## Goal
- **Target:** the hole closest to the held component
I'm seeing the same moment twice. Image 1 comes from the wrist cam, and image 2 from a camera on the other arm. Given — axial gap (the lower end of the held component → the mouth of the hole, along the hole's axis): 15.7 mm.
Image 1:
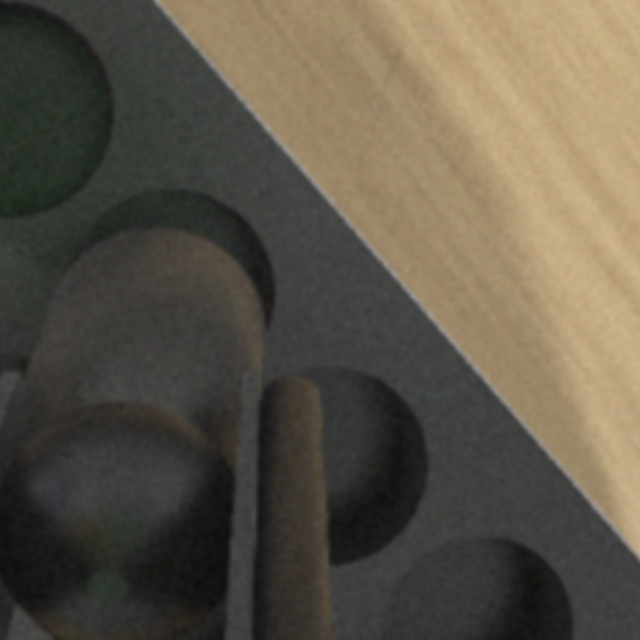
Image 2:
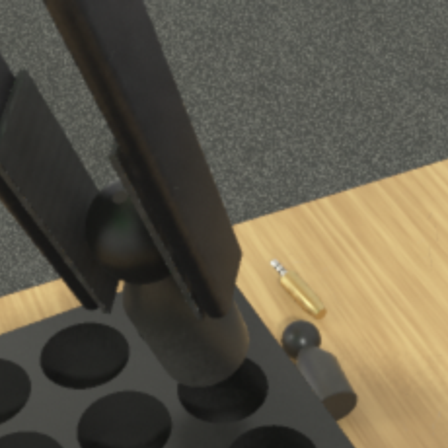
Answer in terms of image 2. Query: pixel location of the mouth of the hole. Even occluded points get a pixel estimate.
[222, 387]
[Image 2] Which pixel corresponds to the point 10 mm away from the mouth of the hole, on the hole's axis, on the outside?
[220, 358]
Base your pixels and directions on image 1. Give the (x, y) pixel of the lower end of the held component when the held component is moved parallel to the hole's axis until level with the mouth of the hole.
[146, 315]
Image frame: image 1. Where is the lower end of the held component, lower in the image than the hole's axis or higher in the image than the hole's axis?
lower
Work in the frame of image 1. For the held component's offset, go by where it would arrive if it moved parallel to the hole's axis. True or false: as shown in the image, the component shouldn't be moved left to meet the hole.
True
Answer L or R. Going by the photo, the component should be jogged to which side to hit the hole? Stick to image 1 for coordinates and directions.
R
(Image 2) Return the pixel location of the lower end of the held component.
[204, 346]
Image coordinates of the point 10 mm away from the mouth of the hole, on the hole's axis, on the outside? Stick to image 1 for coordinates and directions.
[180, 301]
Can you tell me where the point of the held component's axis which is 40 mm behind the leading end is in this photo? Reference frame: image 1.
[119, 524]
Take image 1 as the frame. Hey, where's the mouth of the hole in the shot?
[172, 293]
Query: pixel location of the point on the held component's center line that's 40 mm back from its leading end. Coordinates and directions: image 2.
[140, 232]
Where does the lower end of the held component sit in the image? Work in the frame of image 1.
[158, 329]
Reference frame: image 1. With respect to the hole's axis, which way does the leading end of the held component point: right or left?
right
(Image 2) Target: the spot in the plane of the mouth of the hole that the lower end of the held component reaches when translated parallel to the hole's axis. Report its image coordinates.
[209, 392]
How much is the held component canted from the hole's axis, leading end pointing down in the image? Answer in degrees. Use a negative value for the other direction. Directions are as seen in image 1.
-15.0
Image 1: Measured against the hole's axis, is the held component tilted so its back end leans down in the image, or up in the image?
down
